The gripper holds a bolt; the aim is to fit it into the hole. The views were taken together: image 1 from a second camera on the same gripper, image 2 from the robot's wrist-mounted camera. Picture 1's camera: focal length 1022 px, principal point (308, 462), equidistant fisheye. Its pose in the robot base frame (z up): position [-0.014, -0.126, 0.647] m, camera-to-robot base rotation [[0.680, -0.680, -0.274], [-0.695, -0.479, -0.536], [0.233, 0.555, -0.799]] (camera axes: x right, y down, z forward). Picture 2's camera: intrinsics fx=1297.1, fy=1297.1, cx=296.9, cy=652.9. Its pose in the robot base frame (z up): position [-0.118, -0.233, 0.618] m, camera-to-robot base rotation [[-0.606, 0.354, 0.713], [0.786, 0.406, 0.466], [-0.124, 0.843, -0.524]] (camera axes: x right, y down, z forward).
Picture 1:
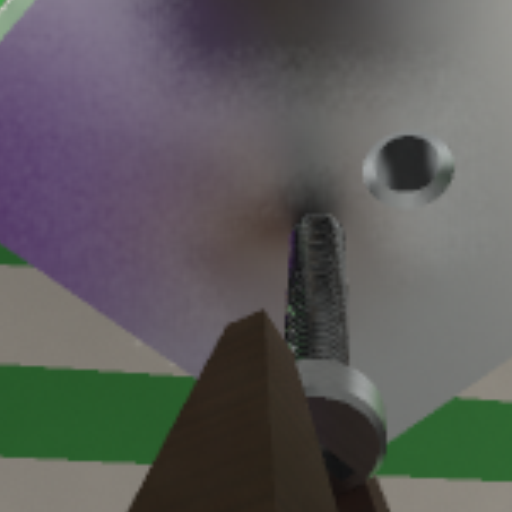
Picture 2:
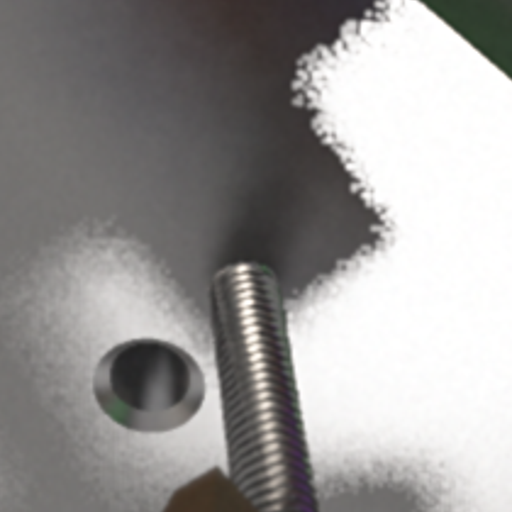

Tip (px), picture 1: (317, 236)
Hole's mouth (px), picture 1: (408, 170)
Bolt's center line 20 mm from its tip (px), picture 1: (316, 307)
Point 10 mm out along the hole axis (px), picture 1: (418, 207)
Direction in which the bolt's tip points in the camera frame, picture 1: [0.01, -0.64, 0.77]
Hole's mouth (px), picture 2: (149, 387)
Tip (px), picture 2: (244, 291)
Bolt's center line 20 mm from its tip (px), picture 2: (262, 417)
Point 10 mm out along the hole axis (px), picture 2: (145, 440)
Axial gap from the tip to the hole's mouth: 0.6 mm
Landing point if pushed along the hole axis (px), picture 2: (244, 288)
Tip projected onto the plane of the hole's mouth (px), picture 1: (317, 234)

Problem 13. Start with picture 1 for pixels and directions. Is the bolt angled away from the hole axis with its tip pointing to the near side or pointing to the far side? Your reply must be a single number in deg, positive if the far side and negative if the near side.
+7

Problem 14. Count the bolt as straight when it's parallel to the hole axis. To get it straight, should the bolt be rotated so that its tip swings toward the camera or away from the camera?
Toward the camera

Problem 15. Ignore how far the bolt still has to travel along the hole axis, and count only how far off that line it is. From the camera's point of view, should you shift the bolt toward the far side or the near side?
The near side

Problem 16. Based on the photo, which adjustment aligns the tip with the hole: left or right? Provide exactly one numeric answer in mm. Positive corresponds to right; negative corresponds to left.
+14.1

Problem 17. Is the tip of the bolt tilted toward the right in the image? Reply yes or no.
yes

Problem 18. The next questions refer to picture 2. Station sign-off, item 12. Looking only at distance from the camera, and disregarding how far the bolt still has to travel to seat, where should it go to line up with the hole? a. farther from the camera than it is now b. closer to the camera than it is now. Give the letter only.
a

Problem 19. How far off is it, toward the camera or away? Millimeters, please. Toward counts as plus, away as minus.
+12.8 mm
